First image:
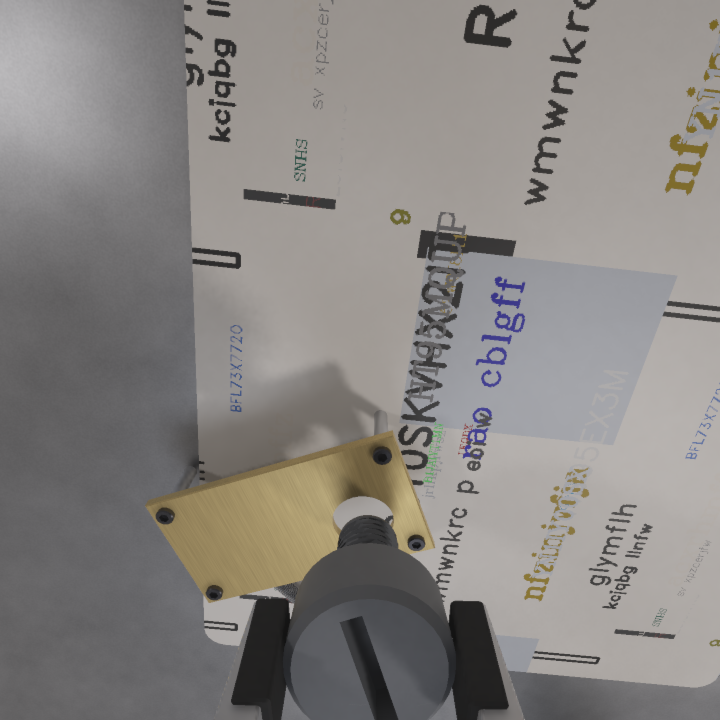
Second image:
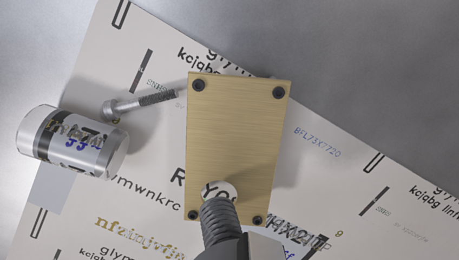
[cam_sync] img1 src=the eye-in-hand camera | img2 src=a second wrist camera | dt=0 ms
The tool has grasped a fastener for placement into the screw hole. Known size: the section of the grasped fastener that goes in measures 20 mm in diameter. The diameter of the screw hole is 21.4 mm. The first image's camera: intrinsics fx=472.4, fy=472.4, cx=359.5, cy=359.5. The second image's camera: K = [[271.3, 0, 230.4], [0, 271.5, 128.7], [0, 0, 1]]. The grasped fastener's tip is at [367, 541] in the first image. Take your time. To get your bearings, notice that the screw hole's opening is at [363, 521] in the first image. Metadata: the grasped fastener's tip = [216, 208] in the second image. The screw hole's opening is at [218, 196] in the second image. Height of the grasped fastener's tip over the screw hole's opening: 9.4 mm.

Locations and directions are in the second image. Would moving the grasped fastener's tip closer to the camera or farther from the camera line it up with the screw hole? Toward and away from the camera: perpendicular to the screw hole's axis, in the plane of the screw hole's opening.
closer
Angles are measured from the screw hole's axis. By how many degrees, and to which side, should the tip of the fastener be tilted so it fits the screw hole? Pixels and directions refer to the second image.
14° to the right
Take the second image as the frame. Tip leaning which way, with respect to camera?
Toward the camera.
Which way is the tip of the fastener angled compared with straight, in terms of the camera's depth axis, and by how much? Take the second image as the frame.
Toward the camera, 6°
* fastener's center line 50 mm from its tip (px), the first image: [369, 658]
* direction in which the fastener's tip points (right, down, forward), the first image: [0.01, -0.14, 0.99]
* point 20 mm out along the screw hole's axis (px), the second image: [216, 220]
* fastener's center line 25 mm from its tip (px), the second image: [225, 248]
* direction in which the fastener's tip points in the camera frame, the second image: [-0.22, -0.49, 0.84]
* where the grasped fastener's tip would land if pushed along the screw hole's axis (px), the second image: [217, 198]
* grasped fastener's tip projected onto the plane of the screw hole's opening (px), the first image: [367, 521]
